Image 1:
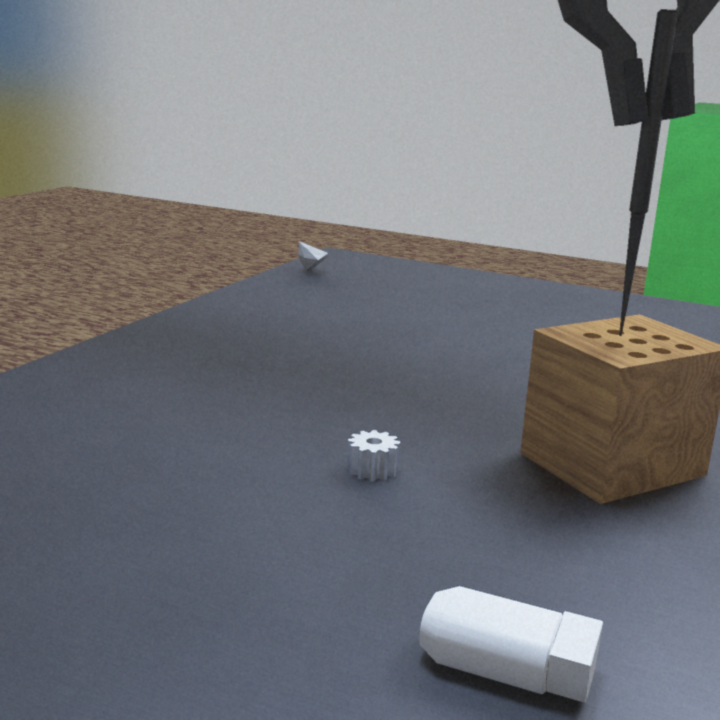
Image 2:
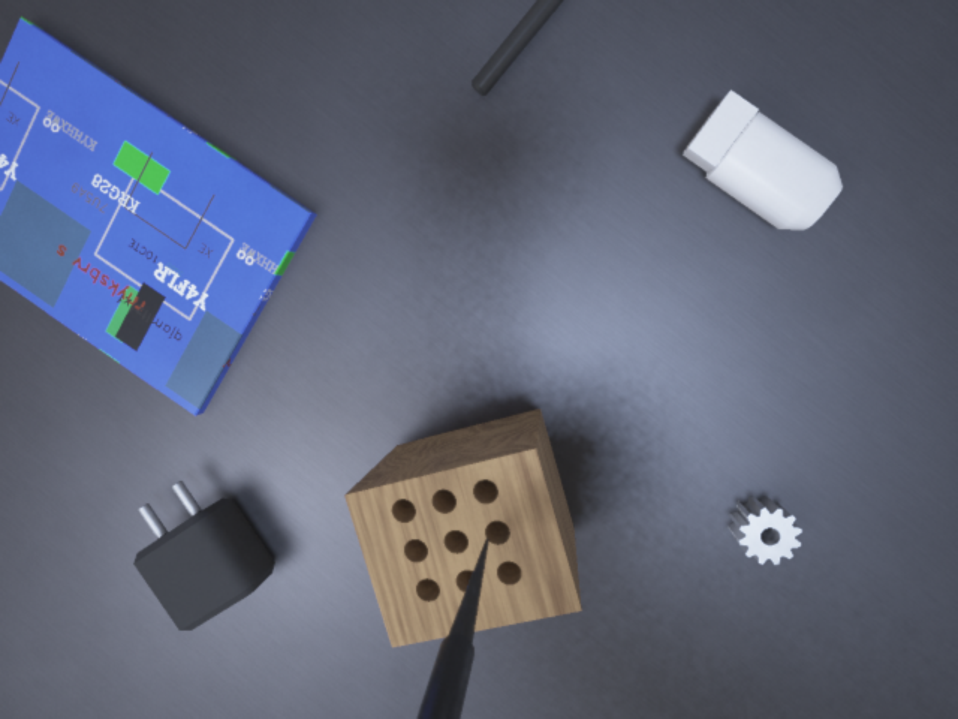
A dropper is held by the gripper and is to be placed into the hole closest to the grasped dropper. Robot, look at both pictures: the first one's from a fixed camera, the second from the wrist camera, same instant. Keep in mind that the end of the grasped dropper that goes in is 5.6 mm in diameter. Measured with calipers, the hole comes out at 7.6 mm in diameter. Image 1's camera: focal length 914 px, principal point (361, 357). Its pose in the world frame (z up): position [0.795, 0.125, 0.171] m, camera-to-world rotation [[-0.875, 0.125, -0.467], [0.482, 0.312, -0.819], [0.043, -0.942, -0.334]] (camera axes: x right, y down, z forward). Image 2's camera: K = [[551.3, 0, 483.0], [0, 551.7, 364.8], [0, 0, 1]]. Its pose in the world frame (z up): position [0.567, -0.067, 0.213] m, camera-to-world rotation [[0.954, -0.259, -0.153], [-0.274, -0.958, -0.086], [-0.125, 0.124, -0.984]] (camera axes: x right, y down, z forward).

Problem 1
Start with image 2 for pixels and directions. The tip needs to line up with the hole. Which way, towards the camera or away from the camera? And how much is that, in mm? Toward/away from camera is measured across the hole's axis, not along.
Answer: Towards, 1.5 mm

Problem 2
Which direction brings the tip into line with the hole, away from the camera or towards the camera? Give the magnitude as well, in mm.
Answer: Towards, 1.5 mm

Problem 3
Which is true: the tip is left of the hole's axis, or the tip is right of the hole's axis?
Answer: Left
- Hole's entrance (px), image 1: (614, 345)
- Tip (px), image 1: (620, 335)
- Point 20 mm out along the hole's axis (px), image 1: (621, 297)
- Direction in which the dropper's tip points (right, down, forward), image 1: [-0.04, 0.94, 0.33]
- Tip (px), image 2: (487, 540)
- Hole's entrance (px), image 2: (497, 532)
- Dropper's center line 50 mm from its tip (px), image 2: (457, 648)
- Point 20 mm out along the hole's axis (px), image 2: (489, 565)
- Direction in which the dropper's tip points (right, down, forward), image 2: [0.13, -0.12, 0.98]
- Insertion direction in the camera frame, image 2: [0.12, -0.12, 0.98]
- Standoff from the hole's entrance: 3.5 mm
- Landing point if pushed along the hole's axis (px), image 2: (488, 535)
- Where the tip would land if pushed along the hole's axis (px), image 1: (619, 344)

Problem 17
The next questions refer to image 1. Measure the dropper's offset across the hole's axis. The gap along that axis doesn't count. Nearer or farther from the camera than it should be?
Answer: farther

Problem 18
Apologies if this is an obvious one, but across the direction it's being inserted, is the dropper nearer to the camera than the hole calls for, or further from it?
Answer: further
